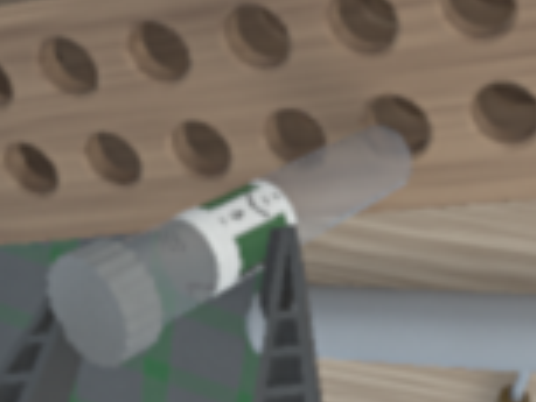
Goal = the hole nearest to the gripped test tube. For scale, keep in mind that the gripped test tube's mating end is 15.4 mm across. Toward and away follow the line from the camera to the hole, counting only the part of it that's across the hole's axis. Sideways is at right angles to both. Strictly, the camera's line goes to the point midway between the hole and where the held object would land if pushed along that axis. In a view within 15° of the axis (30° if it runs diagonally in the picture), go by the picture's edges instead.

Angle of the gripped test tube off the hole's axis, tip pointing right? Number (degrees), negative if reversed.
20
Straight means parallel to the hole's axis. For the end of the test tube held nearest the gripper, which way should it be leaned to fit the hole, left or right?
right
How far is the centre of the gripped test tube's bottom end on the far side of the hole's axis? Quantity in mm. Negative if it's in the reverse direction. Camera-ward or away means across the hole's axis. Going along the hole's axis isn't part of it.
4.9
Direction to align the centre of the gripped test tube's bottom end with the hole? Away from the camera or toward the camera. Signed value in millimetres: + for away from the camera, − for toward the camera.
-4.9
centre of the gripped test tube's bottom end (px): (386, 156)
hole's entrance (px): (394, 128)
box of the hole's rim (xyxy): [361, 97, 428, 158]
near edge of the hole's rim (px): (410, 104)
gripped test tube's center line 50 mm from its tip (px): (220, 242)
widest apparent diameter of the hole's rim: 70 px
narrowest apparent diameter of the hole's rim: 57 px
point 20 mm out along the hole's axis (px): (365, 175)
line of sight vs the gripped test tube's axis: 43 degrees
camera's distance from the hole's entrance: 20.5 cm
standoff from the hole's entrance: 4.1 mm
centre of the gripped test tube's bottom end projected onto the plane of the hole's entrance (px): (392, 147)
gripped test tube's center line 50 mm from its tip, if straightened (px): (298, 298)
